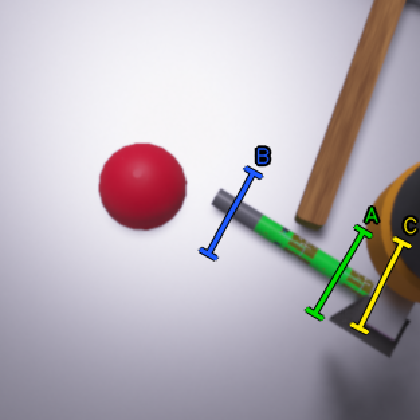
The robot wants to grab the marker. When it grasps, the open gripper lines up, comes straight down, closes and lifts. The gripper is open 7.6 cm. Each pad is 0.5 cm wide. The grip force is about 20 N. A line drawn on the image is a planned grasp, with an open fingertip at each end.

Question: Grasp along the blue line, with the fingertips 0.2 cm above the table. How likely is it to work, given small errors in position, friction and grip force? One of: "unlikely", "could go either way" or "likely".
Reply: likely
